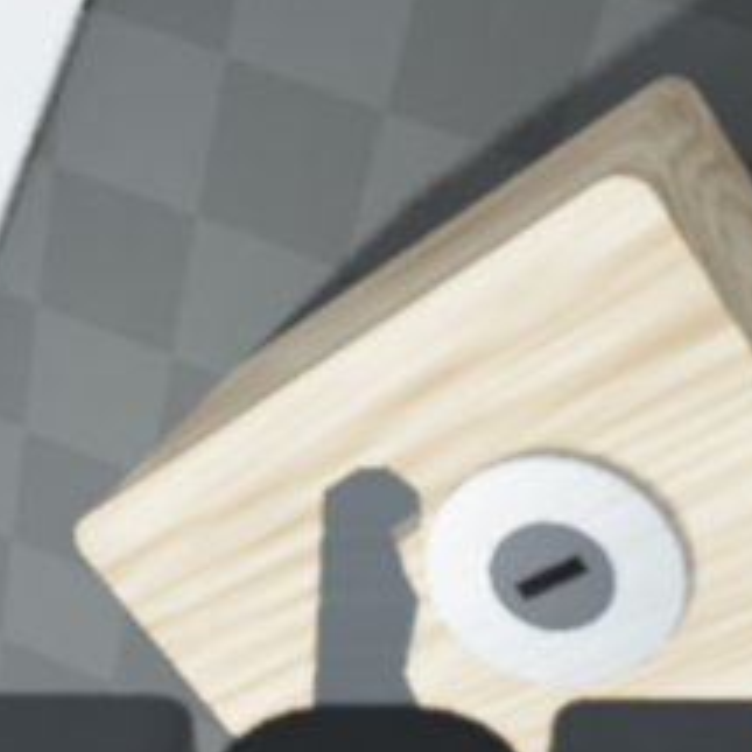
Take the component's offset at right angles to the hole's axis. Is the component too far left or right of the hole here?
left

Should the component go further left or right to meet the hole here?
right

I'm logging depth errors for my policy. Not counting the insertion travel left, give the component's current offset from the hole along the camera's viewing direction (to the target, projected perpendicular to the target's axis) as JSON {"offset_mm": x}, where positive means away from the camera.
{"offset_mm": -19.0}

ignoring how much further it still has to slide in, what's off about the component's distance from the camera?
it's too close

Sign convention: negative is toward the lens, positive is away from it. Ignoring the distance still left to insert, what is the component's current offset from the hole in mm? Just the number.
-19.0

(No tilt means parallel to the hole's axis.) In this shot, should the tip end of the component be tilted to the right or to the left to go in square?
It should be tilted to the right.

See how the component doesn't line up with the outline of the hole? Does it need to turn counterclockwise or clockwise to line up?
counterclockwise

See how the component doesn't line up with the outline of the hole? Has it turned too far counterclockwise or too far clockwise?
clockwise

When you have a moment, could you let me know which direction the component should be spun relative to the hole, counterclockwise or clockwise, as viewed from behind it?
Counterclockwise

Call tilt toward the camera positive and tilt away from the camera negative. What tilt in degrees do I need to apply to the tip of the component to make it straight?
-4°

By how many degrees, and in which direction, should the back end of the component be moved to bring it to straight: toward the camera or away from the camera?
4°, toward the camera
